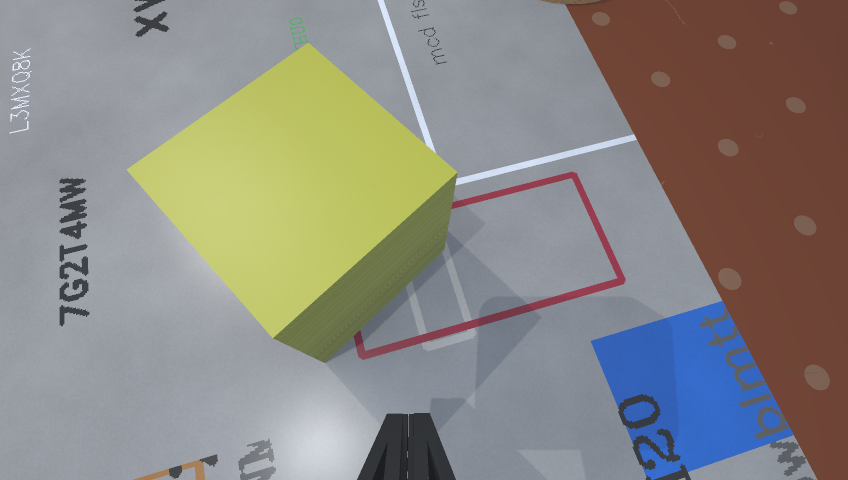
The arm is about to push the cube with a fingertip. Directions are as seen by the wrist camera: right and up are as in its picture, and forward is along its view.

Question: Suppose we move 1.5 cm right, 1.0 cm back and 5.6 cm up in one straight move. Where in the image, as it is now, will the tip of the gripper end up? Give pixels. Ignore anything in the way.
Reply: [473, 189]

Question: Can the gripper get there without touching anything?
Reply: Yes.

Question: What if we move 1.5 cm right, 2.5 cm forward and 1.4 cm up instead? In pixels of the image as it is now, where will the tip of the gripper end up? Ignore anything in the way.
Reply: [461, 341]

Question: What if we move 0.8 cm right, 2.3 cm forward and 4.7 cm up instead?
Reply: [438, 232]

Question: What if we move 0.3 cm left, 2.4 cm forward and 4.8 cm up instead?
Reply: [400, 227]

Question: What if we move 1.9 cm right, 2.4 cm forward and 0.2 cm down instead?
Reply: [475, 396]

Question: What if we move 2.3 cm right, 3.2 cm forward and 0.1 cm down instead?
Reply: [484, 384]

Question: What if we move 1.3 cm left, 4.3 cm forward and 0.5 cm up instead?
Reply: [373, 356]
